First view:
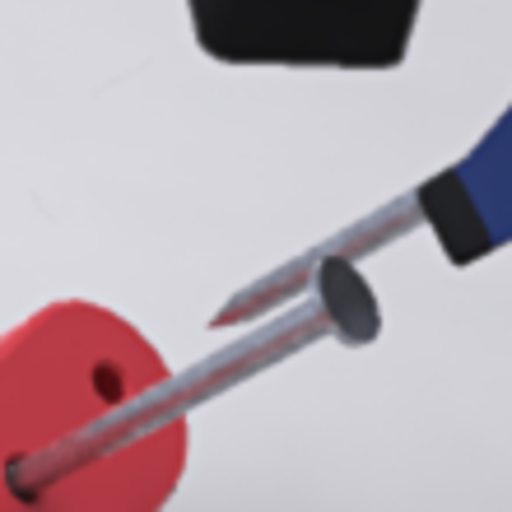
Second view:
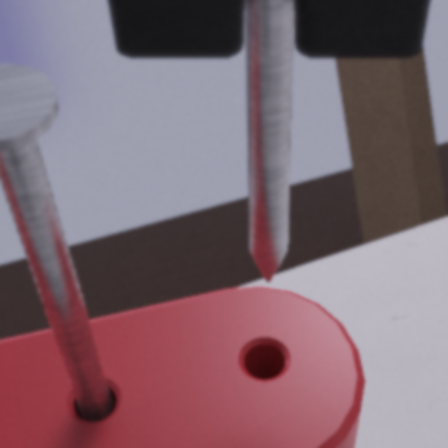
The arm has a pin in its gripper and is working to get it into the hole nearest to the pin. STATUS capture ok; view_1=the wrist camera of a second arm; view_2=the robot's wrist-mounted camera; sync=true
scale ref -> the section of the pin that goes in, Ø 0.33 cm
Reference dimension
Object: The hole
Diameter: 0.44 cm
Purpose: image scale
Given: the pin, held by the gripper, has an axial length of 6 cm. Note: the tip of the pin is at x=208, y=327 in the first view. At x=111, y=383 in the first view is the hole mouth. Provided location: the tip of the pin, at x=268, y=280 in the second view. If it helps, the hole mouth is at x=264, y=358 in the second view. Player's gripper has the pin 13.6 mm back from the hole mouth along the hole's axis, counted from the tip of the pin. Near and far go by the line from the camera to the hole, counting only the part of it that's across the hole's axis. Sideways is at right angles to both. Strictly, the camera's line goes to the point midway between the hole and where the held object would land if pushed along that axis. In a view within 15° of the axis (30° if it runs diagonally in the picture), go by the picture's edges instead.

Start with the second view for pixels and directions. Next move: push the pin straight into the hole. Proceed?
Yes. It's lined up and straight, so guide it straight in.
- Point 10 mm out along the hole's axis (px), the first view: x=180, y=343
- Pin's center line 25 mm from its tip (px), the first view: x=409, y=211
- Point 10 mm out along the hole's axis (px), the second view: x=264, y=303
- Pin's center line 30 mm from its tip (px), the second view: x=268, y=6
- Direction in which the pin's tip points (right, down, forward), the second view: [0.00, 0.61, 0.79]
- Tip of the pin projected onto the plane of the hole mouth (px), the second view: x=268, y=358
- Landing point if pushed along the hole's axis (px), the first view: x=114, y=382
